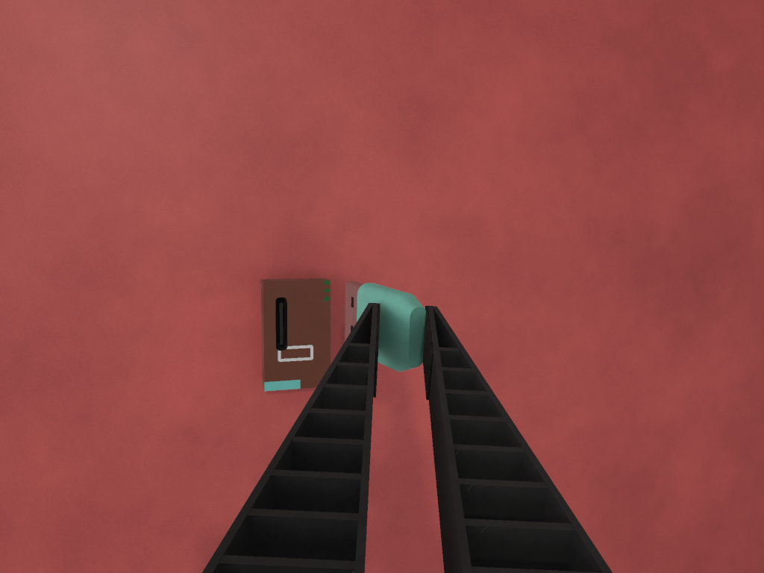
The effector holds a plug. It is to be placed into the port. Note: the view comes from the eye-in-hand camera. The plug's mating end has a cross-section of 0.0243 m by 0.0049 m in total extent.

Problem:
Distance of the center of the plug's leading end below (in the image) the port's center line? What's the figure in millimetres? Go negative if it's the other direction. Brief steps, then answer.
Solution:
Leading end at [350, 312], port at [281, 324]
Gap along the axis ≈ 57.0 mm
Pushed straight in, it lands at [321, 295]
Its miss has a component of 26.5 px up in the image
Scale that way ≈ 2.14 px/mm
Offset = 26.5 / 2.14 = 12.4 mm
Answer: -12.4

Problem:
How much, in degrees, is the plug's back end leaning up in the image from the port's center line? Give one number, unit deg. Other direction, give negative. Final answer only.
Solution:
-6

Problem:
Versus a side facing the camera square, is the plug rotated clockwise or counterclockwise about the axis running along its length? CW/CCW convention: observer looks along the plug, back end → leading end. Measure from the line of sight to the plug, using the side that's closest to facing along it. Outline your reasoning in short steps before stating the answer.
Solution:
Across its leading end, its midline runs from [349, 343] to [350, 280]
Square to the camera, that would run from [338, 343] to [361, 282]
So it's rolled about 24° counterclockwise
Answer: counterclockwise

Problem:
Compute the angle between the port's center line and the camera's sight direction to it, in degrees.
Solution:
11°

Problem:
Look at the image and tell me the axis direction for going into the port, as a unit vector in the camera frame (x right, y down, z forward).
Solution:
[-0.29, -0.09, 0.95]

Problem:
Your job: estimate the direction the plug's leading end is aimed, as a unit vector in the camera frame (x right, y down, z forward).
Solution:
[-0.62, -0.18, 0.76]
